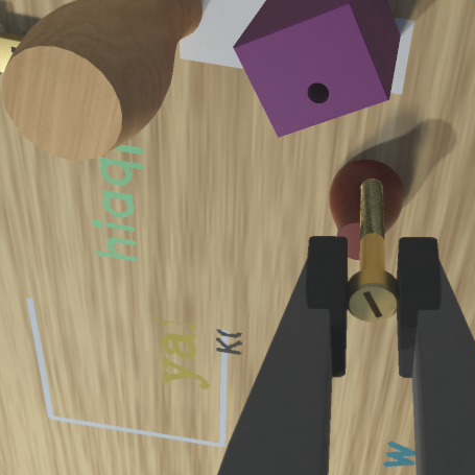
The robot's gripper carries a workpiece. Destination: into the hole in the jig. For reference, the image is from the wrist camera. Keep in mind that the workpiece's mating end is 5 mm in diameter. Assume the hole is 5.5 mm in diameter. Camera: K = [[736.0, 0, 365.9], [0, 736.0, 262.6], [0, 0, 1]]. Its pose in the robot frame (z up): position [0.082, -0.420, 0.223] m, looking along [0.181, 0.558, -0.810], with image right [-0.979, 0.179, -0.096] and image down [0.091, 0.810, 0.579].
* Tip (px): [371, 187]
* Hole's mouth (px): [318, 93]
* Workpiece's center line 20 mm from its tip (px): [372, 244]
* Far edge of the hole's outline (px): [315, 103]
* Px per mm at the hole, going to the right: 4.0
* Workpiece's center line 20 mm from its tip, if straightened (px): [362, 238]
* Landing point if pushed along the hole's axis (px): [384, 119]
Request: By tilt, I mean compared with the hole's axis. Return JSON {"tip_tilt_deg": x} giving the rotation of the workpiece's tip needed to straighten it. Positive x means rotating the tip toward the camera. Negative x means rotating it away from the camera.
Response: {"tip_tilt_deg": -2}
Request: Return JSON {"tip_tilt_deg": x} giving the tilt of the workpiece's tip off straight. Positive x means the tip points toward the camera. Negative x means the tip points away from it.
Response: {"tip_tilt_deg": 2}
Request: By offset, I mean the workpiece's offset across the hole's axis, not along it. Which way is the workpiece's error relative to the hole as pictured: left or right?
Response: Right
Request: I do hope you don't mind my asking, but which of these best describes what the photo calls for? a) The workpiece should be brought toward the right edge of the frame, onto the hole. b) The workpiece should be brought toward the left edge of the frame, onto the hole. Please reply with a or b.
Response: b
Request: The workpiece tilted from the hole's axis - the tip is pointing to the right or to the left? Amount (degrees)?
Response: 6 deg left
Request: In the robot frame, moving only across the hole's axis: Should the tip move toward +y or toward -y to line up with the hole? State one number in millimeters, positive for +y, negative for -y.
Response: -9.2
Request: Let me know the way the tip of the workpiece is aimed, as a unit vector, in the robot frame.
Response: [0.08, -0.08, -0.99]
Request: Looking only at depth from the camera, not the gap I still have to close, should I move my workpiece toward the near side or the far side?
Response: Toward the near side.
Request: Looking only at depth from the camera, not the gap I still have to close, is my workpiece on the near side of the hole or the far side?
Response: It's on the far side.
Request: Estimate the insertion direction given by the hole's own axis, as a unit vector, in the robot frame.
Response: [0.00, 0.00, -1.00]
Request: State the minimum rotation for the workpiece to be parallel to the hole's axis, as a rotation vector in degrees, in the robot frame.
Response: [5, 5, 0]
